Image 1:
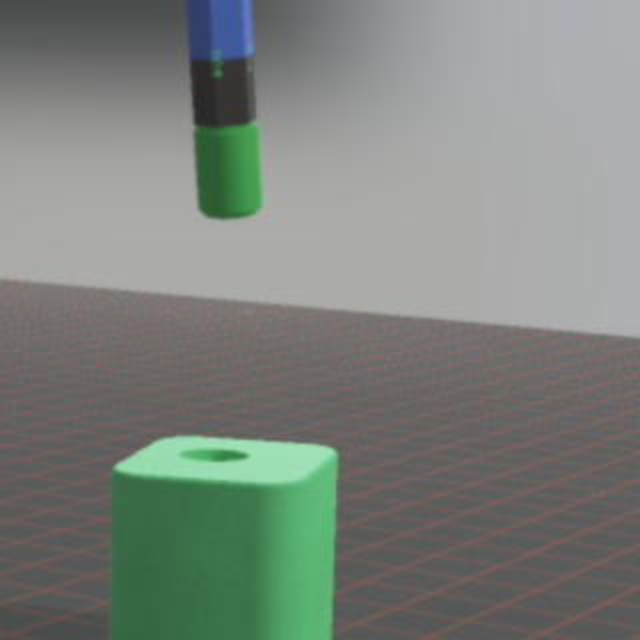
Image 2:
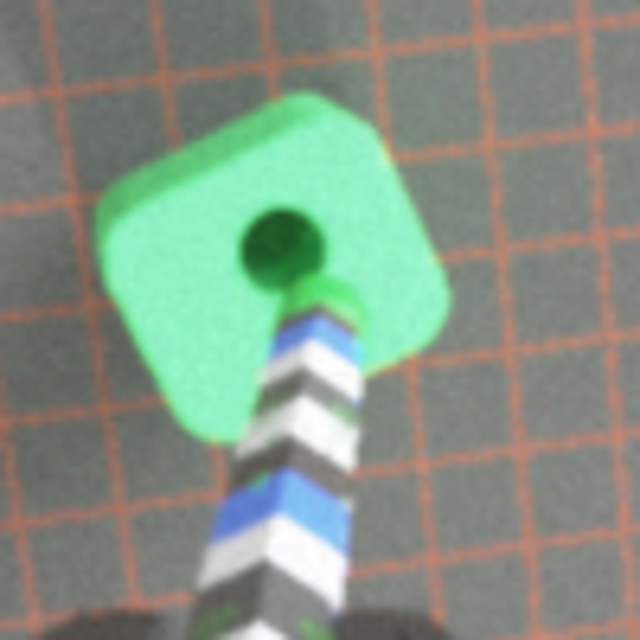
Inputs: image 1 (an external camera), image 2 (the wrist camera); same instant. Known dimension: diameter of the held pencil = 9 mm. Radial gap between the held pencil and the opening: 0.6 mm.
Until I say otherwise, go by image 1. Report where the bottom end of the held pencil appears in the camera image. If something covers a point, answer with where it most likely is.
[230, 214]

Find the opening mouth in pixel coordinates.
[214, 455]

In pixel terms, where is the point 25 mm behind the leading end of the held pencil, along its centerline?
[219, 31]

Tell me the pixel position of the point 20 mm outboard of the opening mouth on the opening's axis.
[217, 315]

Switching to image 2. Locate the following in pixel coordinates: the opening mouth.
[283, 251]

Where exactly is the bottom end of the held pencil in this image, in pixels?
[322, 321]

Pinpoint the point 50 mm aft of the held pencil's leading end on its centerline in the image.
[298, 450]

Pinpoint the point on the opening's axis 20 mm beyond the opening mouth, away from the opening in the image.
[305, 278]

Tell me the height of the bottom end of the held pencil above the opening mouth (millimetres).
34.3 mm

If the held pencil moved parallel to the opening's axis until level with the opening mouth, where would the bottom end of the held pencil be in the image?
[282, 270]

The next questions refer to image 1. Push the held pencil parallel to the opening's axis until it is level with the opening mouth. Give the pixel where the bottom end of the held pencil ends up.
[224, 457]

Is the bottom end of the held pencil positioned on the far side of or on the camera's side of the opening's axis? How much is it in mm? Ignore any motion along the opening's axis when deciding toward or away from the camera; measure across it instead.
Camera's side, 1.3 mm

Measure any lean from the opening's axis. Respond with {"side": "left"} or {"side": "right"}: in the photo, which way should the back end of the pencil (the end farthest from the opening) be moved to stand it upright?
{"side": "right"}

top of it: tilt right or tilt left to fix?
right

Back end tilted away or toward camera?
toward
